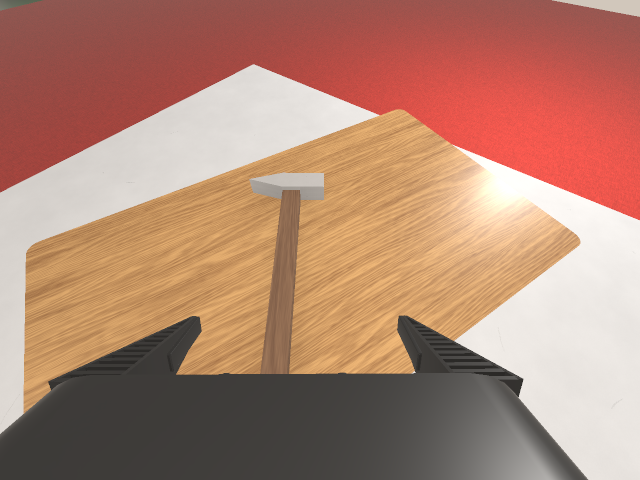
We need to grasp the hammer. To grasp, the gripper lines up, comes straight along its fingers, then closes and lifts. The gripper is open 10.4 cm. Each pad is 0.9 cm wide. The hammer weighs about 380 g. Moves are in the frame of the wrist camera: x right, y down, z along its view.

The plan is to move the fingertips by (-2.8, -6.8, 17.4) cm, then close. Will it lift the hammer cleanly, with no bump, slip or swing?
Yes

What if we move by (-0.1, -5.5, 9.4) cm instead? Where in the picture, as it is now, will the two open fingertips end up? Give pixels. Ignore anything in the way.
(248, 228) and (365, 227)

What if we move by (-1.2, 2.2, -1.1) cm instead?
(165, 375) and (379, 374)
